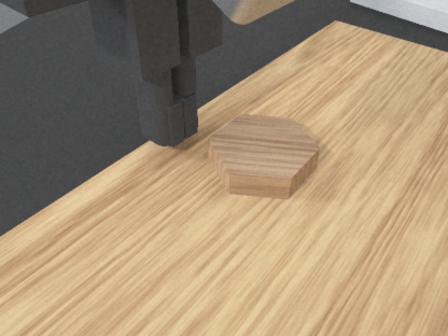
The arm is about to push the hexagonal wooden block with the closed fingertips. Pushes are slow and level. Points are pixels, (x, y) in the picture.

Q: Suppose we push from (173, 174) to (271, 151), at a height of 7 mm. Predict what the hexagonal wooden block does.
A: It slides along with almost no turn.
